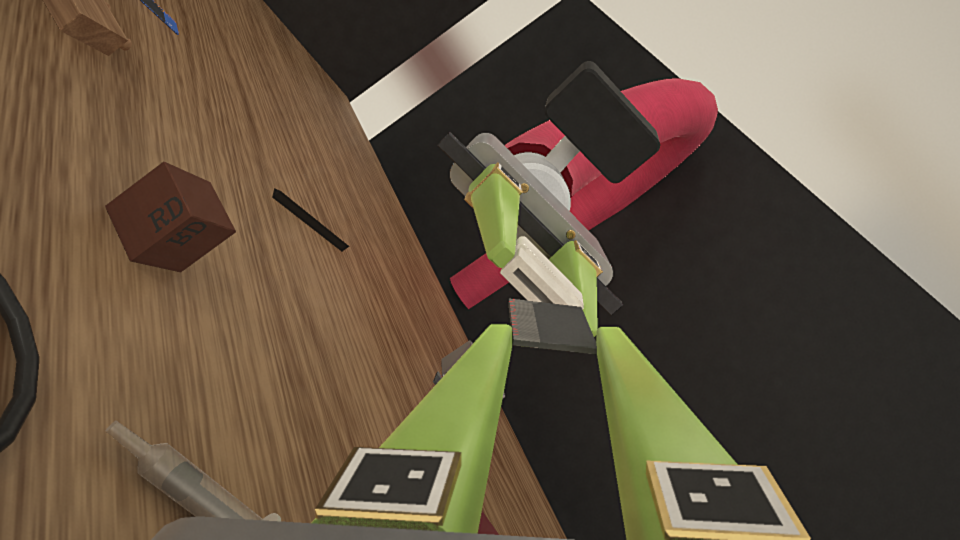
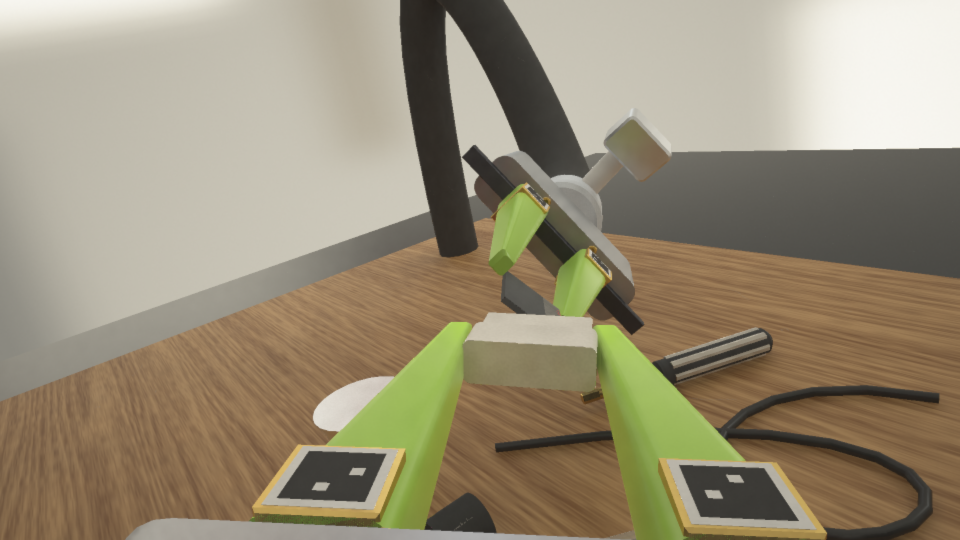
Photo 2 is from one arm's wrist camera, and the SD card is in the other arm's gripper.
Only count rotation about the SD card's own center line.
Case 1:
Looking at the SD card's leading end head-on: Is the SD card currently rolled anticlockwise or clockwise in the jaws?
Anticlockwise
